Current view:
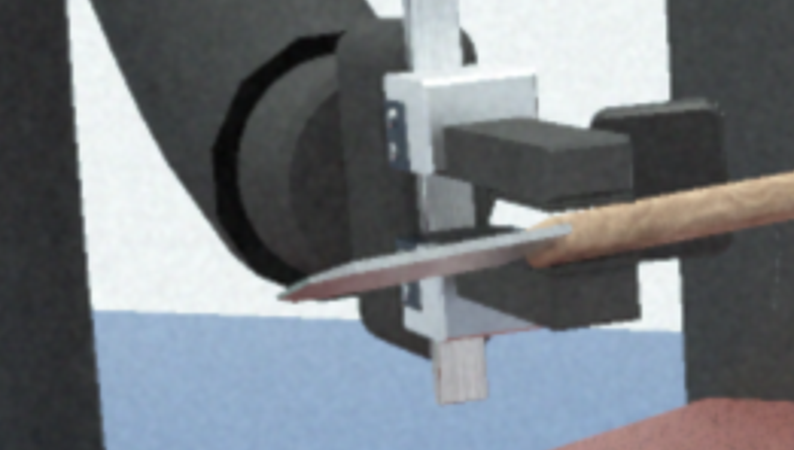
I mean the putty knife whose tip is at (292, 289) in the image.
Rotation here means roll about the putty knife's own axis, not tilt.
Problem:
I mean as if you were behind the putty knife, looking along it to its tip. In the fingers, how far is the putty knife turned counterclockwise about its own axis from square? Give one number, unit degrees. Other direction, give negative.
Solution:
-19
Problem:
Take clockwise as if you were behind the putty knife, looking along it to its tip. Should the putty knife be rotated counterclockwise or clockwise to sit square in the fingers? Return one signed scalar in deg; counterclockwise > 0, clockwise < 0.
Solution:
19
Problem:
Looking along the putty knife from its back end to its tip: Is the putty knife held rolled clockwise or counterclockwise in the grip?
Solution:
clockwise
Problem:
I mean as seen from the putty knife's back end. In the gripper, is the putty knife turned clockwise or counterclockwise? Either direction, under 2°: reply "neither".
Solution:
clockwise
